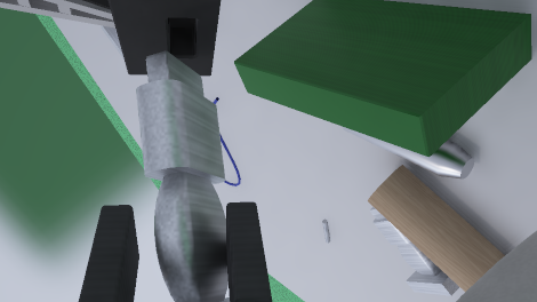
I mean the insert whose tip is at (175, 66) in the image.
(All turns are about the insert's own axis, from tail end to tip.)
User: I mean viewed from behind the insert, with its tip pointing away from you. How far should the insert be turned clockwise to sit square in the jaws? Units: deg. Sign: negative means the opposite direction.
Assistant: +25.6
